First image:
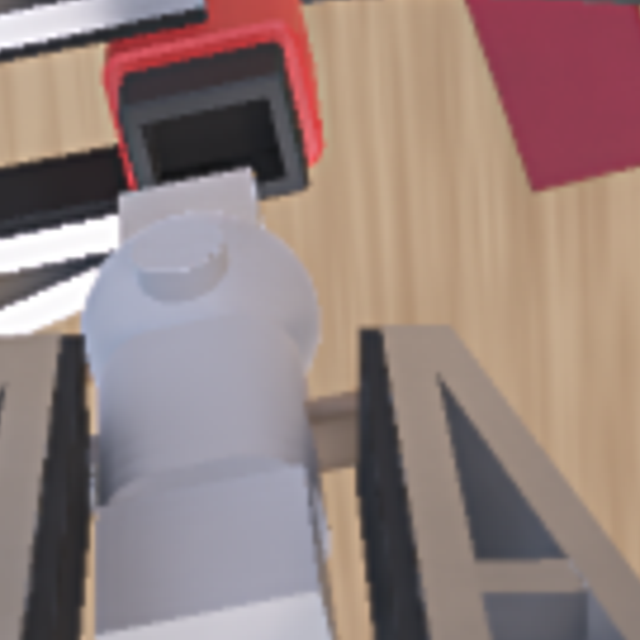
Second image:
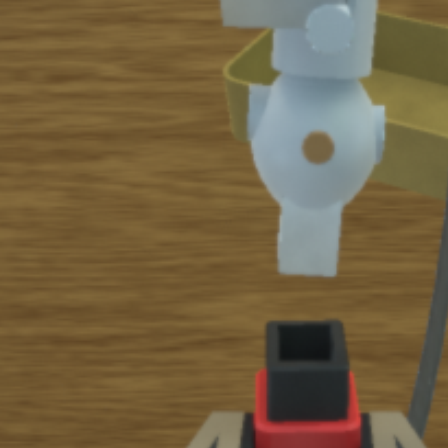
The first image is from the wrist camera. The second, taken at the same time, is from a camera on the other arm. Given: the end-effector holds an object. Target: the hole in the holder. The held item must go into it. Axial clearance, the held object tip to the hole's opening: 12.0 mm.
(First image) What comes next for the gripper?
Tilt the object's tail end 2 degrees left and 4 degrees towards the camera, pivoting on its tip. Move the object 1.5 mm right. Then guide it straight in.

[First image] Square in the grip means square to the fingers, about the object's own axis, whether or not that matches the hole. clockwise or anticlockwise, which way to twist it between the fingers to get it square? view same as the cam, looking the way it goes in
clockwise

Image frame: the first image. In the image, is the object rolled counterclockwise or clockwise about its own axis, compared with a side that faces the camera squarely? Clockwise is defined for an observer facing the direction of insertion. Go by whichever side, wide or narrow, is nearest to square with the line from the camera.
Counterclockwise

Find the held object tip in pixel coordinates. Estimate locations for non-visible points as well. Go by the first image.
[193, 218]

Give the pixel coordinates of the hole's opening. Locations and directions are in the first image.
[214, 151]

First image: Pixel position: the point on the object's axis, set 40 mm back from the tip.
[214, 544]

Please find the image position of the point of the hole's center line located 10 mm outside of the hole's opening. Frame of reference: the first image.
[214, 204]

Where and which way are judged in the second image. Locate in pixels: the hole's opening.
[306, 342]

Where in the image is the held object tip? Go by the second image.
[306, 260]

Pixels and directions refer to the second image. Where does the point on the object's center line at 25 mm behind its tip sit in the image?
[321, 54]

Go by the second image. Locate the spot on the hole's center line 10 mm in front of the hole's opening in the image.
[306, 270]

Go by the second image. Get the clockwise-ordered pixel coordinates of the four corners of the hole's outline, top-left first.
[277, 324], [331, 324], [336, 360], [279, 361]

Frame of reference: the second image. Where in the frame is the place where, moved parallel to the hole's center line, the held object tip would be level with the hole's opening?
[306, 347]

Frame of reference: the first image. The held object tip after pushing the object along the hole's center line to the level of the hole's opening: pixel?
[194, 154]
